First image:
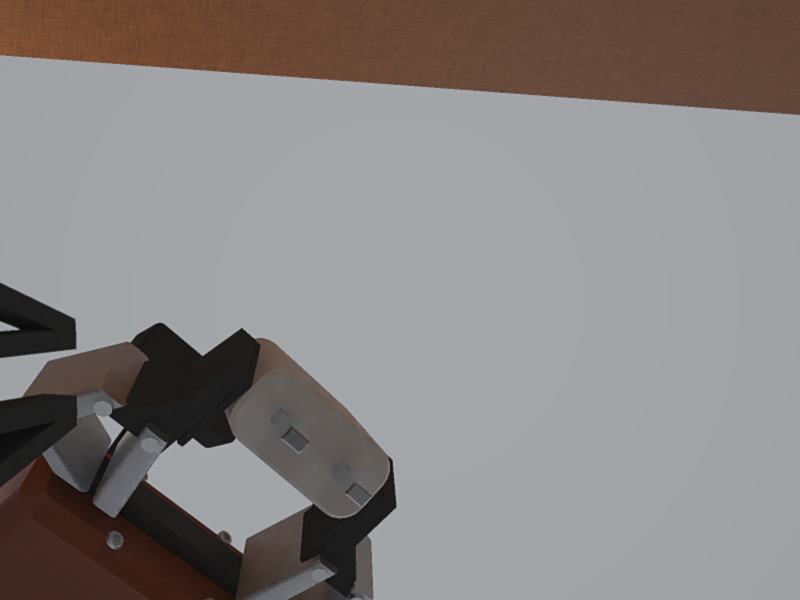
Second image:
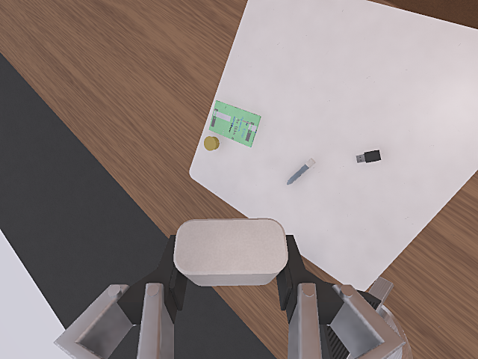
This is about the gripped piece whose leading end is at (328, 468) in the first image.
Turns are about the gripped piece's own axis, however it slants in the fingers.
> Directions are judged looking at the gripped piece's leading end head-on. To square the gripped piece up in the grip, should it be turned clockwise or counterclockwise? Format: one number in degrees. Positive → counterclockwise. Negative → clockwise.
1
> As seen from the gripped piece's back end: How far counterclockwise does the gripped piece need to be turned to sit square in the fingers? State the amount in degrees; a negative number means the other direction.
-1
